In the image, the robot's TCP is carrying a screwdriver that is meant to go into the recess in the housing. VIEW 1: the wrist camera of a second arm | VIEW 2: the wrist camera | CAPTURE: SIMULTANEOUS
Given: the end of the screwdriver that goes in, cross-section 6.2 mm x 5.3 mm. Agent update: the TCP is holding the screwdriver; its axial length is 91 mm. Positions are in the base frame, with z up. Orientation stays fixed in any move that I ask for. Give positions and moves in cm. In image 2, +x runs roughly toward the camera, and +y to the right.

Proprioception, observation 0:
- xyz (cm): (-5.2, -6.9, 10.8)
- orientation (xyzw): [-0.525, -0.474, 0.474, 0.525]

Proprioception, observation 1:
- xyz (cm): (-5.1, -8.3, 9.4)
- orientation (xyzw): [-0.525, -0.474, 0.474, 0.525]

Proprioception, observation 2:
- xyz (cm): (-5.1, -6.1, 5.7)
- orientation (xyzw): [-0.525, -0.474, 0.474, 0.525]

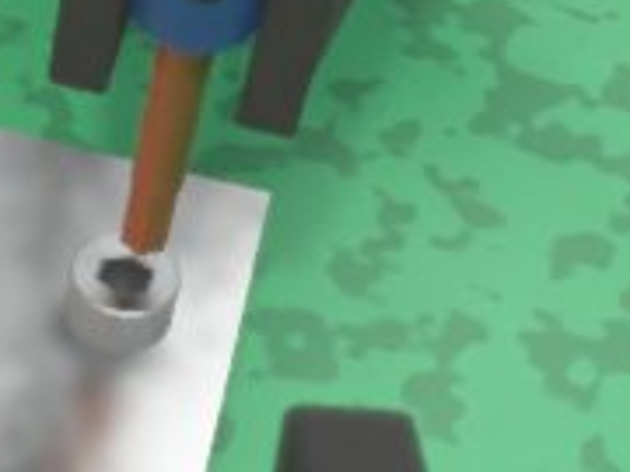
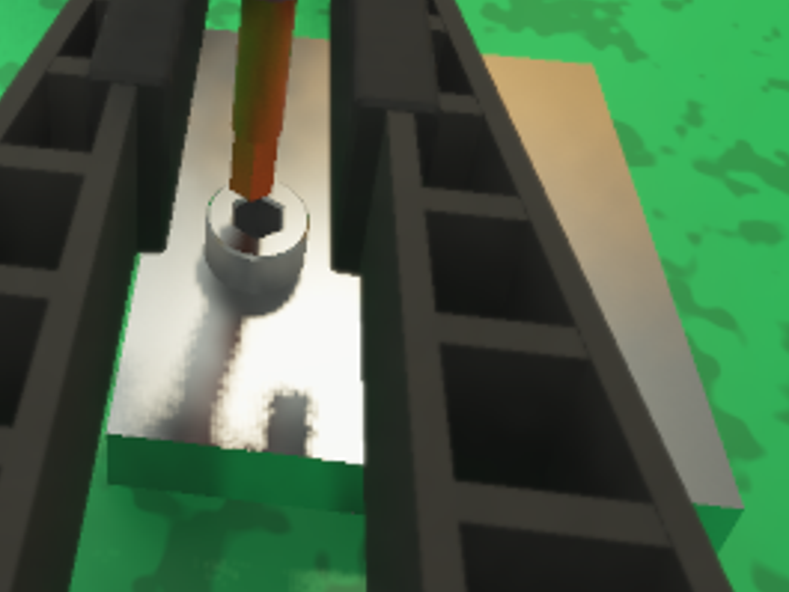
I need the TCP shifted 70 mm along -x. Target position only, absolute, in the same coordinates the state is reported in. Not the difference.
(-12.1, -6.1, 5.7)
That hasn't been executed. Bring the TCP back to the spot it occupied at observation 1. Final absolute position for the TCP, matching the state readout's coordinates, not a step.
(-5.1, -8.3, 9.4)
